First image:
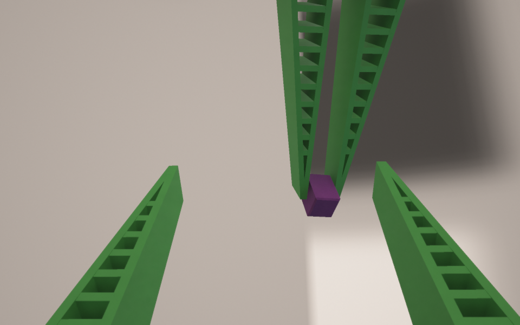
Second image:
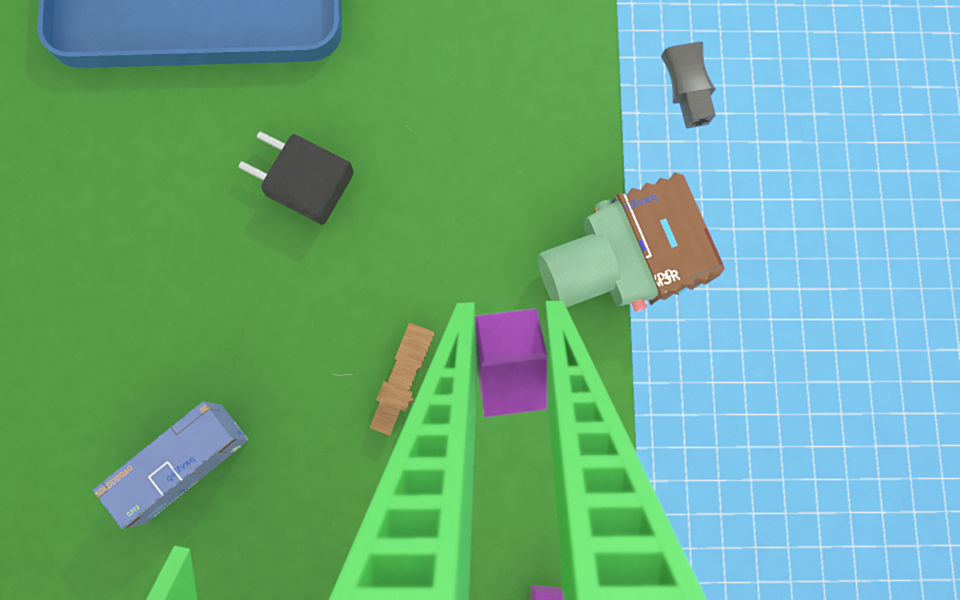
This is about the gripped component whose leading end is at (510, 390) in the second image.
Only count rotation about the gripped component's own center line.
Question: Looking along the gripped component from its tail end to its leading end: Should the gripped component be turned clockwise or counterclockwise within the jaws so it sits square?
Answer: clockwise
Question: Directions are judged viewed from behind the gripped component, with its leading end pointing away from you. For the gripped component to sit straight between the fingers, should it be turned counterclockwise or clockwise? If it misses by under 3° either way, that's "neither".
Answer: clockwise
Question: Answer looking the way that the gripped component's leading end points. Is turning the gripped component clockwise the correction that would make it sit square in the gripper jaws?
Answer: yes
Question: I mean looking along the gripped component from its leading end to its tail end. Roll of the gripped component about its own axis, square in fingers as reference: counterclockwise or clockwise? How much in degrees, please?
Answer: clockwise, 7.8°
